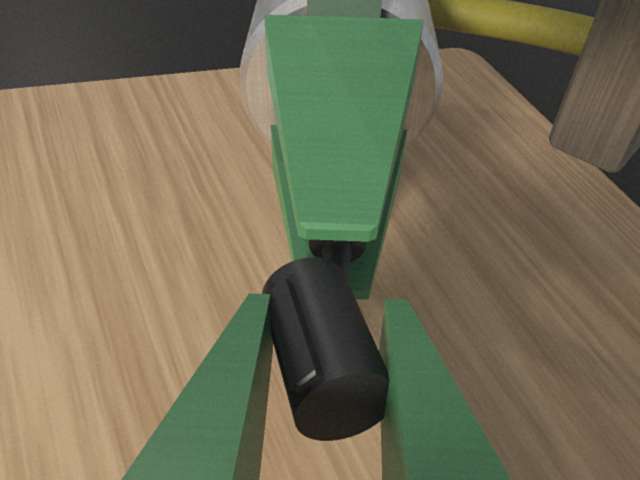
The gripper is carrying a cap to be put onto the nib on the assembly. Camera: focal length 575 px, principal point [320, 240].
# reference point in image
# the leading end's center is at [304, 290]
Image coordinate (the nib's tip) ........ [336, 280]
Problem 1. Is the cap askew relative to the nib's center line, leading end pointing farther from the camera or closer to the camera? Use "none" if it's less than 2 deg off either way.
farther
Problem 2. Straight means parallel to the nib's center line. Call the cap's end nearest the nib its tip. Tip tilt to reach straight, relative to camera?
7.7° toward the camera.
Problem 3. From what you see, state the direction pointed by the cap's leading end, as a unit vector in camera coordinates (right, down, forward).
[-0.26, -0.60, 0.75]
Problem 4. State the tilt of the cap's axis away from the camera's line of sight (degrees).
45.2
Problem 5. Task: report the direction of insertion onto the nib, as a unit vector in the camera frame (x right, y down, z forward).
[0.04, -0.72, 0.70]
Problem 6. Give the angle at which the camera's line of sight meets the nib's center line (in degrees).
49.8
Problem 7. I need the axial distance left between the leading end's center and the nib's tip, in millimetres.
3.1
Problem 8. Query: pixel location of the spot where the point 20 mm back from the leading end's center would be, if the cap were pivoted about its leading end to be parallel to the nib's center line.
[298, 368]
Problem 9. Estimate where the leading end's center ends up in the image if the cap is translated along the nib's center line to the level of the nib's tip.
[304, 279]
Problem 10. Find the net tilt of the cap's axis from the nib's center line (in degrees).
18.6
